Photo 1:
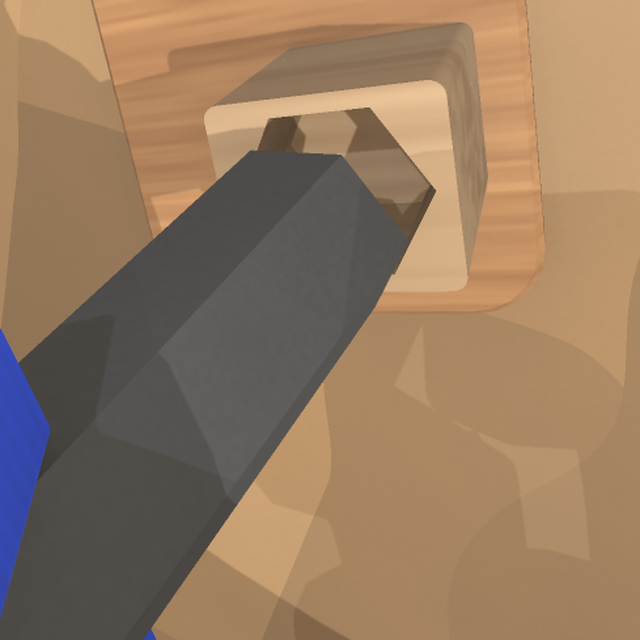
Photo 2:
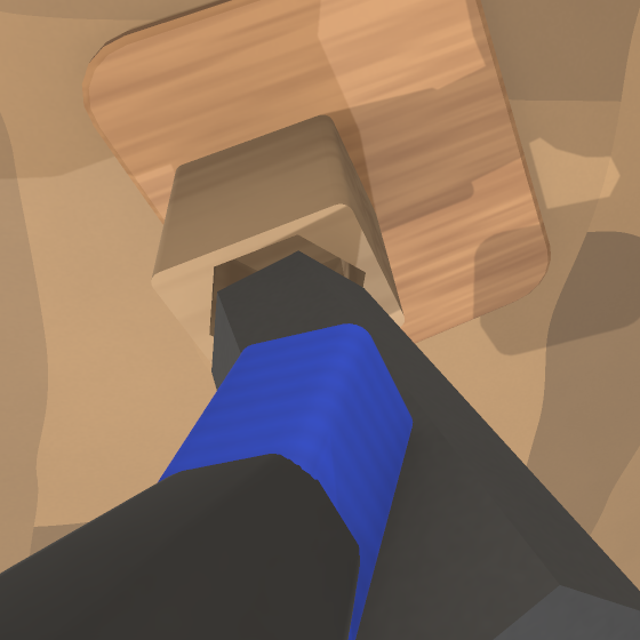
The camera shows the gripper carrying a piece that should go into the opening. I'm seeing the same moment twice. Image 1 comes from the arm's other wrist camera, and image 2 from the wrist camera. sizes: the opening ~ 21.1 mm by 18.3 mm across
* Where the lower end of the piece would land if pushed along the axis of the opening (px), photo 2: (289, 297)
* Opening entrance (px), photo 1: (331, 197)
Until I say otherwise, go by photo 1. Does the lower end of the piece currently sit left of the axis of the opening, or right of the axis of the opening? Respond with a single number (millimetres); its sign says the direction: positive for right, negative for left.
-0.2
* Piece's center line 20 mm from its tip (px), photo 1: (197, 362)
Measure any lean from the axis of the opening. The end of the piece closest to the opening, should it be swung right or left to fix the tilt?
It should be swung left.
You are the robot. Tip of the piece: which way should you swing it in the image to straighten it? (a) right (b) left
b
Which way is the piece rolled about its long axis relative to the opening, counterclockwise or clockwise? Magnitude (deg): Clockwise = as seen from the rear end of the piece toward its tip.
1.1 degrees clockwise
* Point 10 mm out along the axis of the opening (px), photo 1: (306, 237)
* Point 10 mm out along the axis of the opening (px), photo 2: (291, 353)
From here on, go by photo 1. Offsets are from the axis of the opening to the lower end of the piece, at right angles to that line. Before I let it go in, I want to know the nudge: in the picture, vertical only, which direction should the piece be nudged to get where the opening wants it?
Up
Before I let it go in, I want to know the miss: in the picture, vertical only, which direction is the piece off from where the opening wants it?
Down
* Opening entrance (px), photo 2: (288, 303)
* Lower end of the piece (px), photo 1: (313, 229)
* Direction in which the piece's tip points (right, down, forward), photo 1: [0.57, -0.52, 0.63]
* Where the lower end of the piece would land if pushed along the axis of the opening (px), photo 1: (329, 204)
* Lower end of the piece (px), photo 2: (291, 327)
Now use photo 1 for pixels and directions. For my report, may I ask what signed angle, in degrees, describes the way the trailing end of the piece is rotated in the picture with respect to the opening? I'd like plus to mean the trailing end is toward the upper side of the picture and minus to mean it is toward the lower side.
-12.5°
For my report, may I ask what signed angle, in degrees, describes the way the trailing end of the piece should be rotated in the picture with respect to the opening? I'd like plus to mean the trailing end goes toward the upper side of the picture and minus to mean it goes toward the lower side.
+12.5°
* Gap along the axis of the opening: 6.3 mm
